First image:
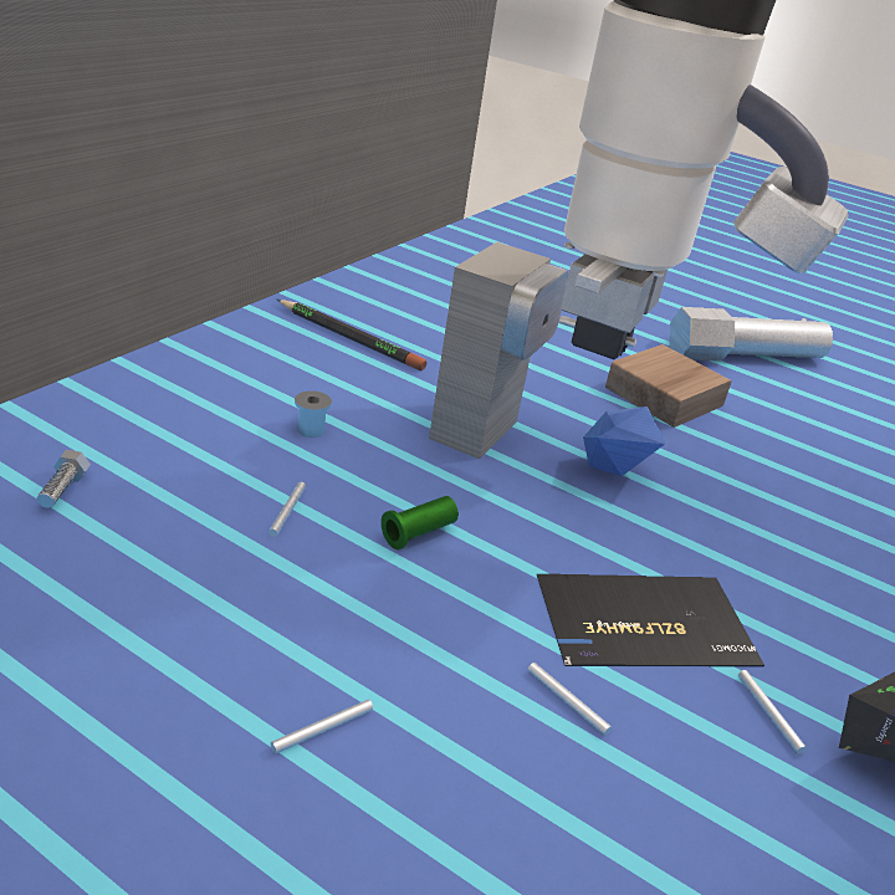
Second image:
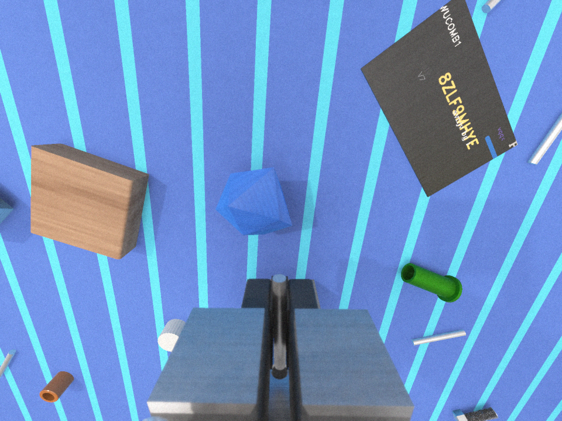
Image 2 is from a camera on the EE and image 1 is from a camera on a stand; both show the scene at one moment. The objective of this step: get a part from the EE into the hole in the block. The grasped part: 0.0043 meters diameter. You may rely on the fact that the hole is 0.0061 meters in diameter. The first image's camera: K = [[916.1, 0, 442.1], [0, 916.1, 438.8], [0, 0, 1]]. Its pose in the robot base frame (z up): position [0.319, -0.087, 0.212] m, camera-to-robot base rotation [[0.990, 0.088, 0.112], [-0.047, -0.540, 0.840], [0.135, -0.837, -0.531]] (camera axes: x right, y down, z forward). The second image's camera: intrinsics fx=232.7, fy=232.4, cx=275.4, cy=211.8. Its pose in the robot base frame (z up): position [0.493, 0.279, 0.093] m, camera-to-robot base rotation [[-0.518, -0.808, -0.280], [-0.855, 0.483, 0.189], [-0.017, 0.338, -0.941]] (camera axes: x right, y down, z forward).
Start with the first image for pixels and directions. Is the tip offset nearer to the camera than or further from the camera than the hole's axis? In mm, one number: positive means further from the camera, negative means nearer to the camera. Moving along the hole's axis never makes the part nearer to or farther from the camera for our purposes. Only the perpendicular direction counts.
-1.5
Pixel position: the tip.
(561, 319)
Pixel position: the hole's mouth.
(545, 320)
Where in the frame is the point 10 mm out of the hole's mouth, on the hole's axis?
(564, 326)
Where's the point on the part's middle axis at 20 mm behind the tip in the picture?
(599, 331)
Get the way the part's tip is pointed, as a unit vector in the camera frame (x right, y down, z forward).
[-0.88, -0.34, 0.34]
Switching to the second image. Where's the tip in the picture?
(280, 364)
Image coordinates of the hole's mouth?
(279, 370)
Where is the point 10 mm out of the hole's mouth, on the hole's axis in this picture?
(279, 351)
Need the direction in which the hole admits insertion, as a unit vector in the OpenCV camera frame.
[0.01, 0.94, 0.34]
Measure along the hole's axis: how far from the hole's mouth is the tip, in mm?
7.7 mm
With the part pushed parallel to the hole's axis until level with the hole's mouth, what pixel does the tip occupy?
(280, 378)
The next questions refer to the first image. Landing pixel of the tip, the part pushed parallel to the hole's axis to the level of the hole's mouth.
(546, 314)
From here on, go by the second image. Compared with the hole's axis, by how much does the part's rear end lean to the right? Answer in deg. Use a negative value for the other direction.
0
